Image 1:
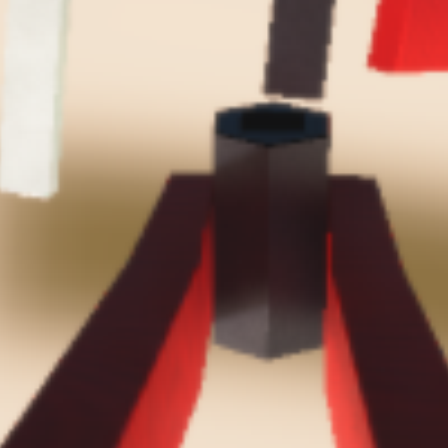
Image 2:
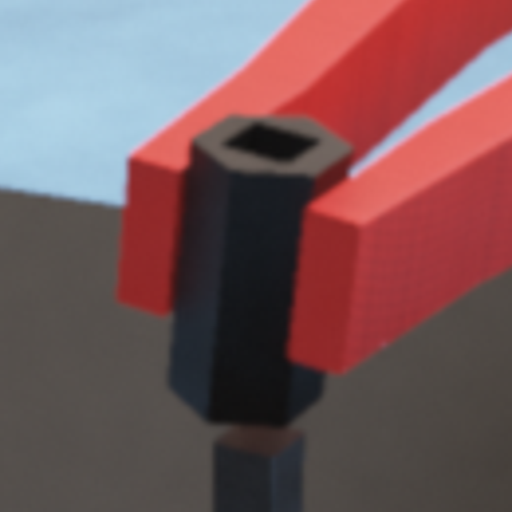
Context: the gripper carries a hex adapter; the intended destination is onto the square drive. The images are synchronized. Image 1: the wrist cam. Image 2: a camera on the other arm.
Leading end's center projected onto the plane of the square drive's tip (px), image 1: [276, 88]
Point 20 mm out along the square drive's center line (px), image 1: [272, 265]
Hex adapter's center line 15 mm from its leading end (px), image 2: [260, 244]
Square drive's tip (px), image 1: [293, 89]
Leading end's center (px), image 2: [244, 395]
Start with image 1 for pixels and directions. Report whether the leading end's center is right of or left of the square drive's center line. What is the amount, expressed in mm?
2 mm left
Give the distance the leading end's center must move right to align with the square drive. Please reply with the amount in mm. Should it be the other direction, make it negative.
+2
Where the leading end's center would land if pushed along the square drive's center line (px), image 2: [243, 431]
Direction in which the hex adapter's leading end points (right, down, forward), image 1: [0.00, -0.95, -0.32]
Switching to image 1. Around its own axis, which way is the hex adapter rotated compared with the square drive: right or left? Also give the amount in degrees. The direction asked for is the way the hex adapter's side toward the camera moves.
0°
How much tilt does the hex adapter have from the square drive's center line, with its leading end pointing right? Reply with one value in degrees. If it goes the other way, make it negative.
-6
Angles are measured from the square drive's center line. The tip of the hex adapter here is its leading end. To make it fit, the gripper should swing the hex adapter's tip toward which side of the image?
Right
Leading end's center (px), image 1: [272, 121]
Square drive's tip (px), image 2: [259, 436]
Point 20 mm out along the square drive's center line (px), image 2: [265, 229]
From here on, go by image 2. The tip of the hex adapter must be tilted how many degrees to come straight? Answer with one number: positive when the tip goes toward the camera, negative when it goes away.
+4°
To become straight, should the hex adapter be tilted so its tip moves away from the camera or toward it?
It should be tilted so its tip moves toward the camera.
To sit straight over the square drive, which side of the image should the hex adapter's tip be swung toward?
Right
